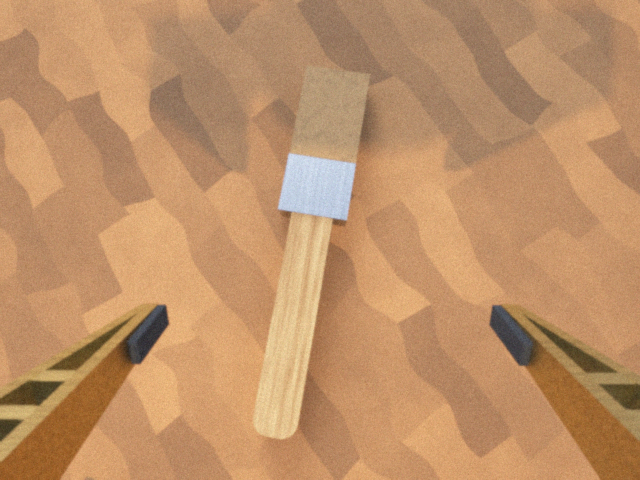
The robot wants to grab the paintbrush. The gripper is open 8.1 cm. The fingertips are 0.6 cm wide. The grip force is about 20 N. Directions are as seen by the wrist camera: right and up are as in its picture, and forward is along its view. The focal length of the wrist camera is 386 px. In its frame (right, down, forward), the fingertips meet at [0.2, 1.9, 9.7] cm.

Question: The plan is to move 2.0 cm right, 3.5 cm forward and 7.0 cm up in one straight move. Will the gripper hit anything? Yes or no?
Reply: No

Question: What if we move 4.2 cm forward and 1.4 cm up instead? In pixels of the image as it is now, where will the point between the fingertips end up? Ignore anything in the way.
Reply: [325, 251]

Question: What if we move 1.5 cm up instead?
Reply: [327, 255]
